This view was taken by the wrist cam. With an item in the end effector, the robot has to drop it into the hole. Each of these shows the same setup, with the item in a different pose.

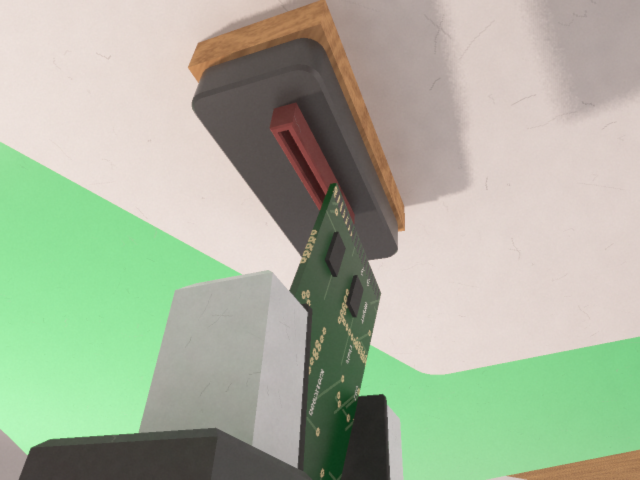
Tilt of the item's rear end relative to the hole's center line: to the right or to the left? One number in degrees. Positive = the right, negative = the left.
-10

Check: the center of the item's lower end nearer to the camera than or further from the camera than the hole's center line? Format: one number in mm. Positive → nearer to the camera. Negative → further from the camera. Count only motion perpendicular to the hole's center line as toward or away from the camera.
-4.4
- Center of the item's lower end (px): (358,243)
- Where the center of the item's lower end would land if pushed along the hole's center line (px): (360,203)
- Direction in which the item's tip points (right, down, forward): [0.26, -0.71, 0.66]
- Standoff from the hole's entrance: 12.7 mm

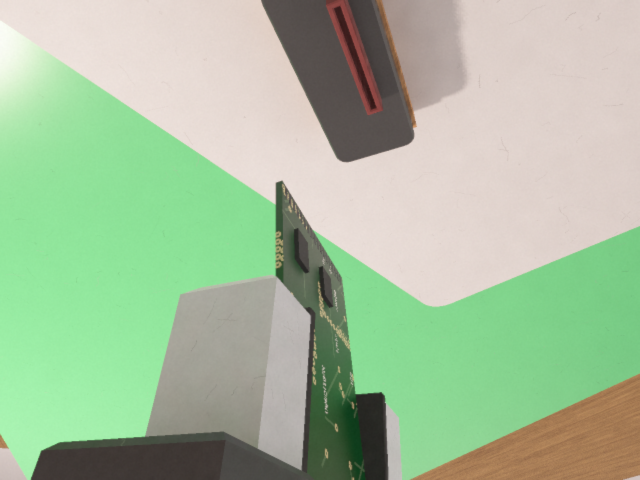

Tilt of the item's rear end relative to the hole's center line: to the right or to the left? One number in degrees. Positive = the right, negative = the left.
4

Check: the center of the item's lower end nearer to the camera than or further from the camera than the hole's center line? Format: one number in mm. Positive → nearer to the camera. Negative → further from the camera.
-3.9
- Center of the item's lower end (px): (312,235)
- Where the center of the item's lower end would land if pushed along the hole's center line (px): (314,76)
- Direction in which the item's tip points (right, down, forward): [-0.06, -0.74, 0.67]
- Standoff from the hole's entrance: 68.1 mm

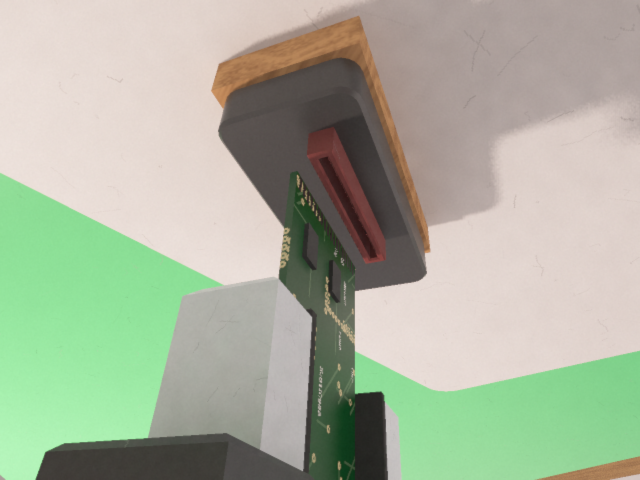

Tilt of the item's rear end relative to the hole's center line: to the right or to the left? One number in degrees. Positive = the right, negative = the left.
0

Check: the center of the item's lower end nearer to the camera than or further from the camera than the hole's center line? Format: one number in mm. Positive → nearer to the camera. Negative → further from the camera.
-1.4
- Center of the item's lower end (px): (326,225)
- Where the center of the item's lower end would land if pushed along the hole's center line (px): (327,218)
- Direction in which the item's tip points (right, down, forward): [0.05, -0.80, 0.59]
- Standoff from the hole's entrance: 1.9 mm

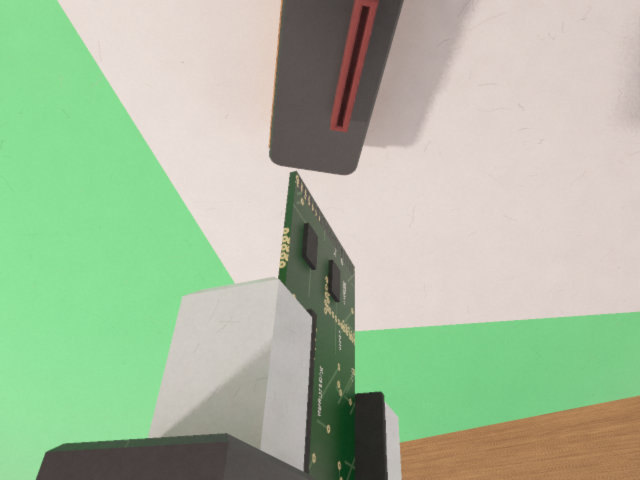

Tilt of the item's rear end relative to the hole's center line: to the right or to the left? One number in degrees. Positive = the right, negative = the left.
1

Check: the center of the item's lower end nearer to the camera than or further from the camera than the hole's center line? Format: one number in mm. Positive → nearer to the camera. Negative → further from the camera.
-9.1
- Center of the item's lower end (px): (326,224)
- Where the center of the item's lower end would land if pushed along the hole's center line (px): (333,100)
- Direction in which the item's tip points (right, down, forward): [0.04, -0.81, 0.59]
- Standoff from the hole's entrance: 51.7 mm

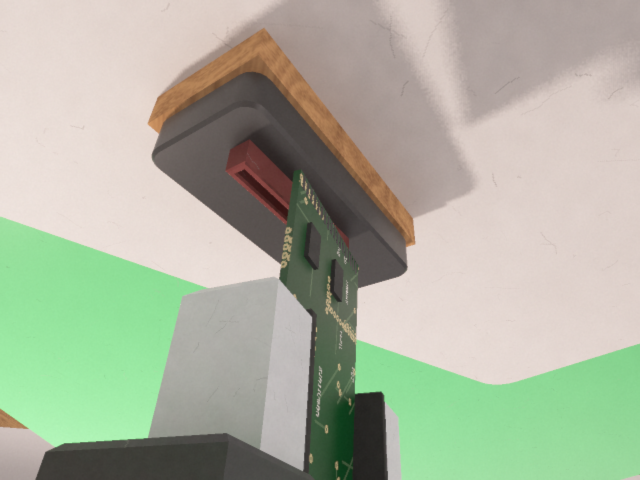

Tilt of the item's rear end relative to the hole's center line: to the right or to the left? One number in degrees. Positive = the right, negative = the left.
-2

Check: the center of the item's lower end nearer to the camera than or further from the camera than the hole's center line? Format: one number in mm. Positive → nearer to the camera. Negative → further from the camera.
1.8
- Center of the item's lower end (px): (330,223)
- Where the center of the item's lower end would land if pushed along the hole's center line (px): (330,218)
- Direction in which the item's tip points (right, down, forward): [0.07, -0.81, 0.58]
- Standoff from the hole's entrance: 1.4 mm

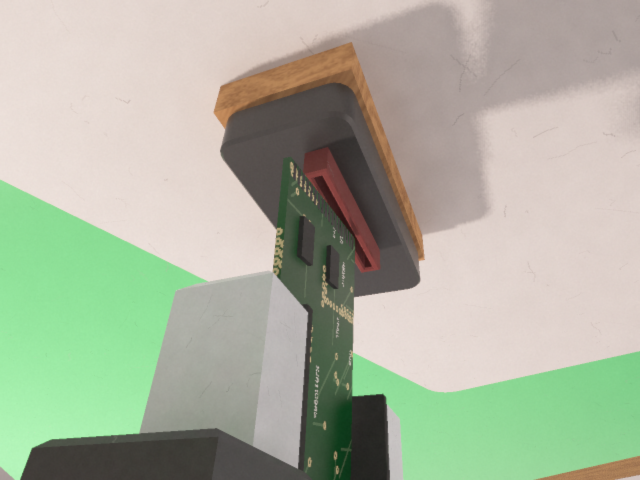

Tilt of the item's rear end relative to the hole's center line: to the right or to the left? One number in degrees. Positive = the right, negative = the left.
0

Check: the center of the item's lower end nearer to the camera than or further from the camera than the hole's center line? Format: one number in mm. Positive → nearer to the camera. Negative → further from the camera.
14.2
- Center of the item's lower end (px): (324,203)
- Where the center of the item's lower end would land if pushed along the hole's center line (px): (325,189)
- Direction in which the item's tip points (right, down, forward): [0.05, -0.91, 0.42]
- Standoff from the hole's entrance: 4.2 mm

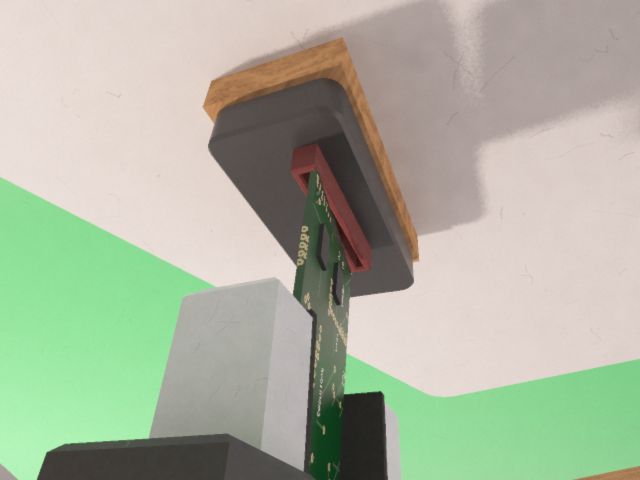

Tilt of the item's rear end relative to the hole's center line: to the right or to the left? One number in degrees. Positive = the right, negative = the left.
-1

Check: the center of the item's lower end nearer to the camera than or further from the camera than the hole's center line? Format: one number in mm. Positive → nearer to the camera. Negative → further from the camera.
3.4
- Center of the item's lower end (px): (333,227)
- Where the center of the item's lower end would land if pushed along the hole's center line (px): (334,218)
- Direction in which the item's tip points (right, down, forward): [0.09, -0.80, 0.60]
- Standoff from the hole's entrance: 2.6 mm

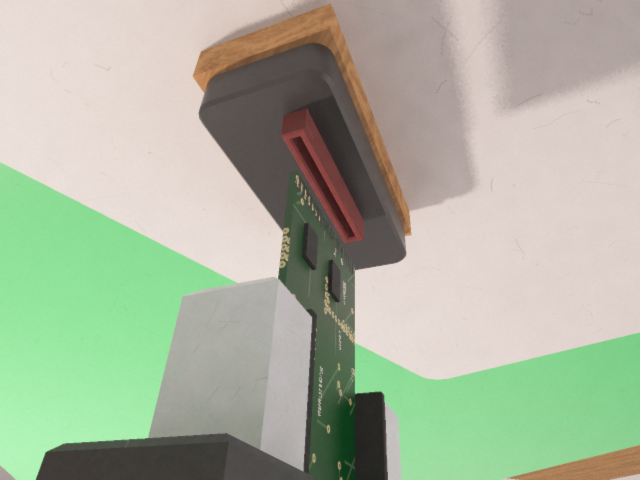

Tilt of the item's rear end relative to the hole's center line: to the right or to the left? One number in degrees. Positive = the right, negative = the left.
0

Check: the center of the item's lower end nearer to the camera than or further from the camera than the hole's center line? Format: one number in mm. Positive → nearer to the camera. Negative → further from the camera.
0.0
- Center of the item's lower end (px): (326,224)
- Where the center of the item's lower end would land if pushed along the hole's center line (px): (327,194)
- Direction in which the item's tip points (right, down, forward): [0.04, -0.81, 0.59]
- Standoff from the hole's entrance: 9.4 mm
